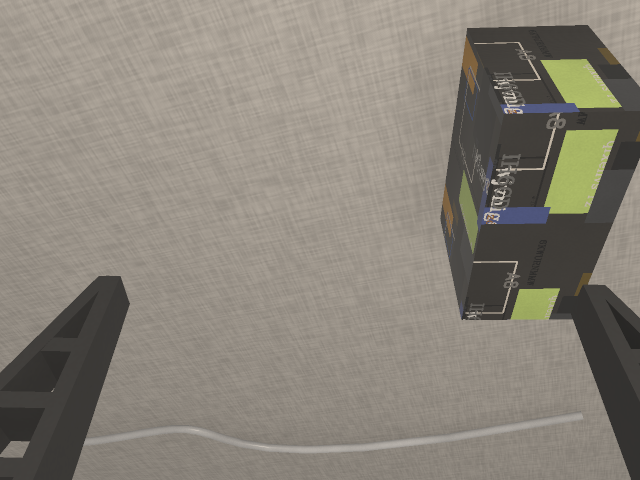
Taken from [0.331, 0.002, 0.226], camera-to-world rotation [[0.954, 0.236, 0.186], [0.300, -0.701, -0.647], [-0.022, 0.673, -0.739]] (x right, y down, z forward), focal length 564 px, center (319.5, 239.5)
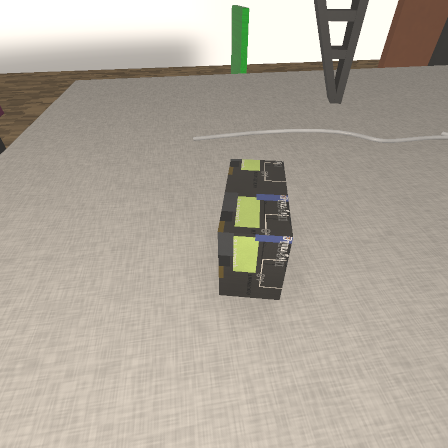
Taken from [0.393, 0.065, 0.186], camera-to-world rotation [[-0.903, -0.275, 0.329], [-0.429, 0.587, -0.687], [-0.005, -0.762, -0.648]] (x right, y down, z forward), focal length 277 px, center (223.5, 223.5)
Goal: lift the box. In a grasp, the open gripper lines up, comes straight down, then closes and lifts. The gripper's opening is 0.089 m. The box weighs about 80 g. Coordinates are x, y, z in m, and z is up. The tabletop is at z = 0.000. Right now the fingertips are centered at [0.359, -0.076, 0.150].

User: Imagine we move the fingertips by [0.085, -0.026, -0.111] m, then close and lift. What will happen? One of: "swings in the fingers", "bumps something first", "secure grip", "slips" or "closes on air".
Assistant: secure grip

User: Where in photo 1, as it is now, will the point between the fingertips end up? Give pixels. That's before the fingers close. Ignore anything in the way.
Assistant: [524, 176]

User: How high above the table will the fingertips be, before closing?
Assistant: 0.040 m

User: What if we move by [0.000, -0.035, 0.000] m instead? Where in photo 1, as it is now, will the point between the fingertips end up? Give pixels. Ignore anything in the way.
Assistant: [300, 389]

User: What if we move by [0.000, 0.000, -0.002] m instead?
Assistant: [349, 286]

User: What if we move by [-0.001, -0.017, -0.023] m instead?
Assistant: [322, 269]

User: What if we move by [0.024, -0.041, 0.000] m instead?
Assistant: [384, 418]

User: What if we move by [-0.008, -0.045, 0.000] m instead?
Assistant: [258, 403]

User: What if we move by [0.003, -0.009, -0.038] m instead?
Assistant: [344, 210]

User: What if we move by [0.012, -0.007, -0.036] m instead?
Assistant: [381, 216]

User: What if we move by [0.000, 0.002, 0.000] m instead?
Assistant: [353, 286]
